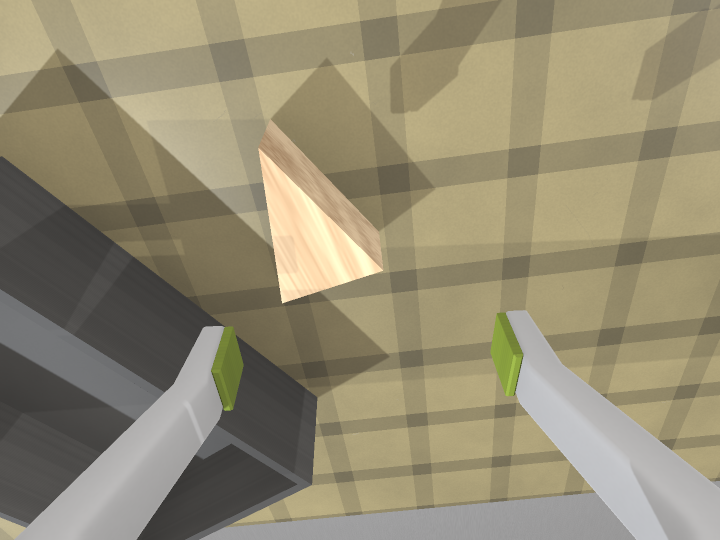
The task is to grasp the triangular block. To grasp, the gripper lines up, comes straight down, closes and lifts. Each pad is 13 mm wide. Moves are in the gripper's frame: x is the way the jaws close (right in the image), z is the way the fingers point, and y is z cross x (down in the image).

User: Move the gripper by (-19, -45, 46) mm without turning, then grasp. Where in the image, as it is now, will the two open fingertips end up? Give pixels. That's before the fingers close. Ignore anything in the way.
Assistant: (167, 107) and (397, 94)

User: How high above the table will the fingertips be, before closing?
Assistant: 17 mm

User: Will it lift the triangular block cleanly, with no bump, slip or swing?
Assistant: No.

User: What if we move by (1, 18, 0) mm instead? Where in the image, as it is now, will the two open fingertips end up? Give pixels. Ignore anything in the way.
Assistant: (256, 394) and (489, 382)

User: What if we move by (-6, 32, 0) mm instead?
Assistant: (239, 428) and (457, 417)

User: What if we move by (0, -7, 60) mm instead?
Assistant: (267, 204) and (449, 195)

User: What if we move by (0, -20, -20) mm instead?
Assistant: (197, 343) and (533, 325)
